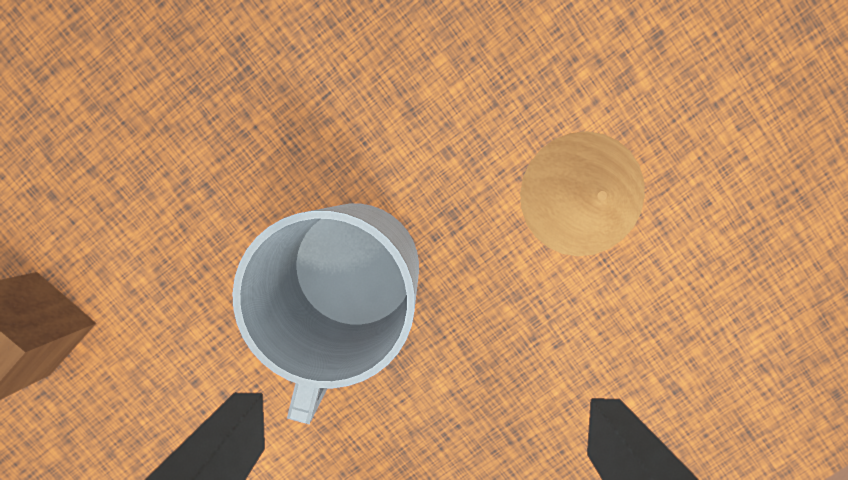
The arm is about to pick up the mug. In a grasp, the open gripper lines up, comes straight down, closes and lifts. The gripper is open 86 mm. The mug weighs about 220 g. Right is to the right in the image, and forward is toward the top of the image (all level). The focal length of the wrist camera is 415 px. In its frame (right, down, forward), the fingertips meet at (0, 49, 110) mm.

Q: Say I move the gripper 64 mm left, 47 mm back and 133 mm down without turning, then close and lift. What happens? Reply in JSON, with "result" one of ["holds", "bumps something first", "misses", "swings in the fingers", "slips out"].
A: {"result": "holds"}

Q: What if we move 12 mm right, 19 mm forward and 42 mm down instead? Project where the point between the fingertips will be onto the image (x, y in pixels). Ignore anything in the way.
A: (460, 308)

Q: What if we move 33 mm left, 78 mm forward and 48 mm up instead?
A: (169, 64)

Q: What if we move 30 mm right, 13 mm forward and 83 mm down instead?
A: (492, 296)

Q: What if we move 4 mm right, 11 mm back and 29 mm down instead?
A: (439, 405)

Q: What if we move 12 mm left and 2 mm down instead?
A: (379, 420)

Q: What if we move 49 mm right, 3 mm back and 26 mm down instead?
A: (575, 388)
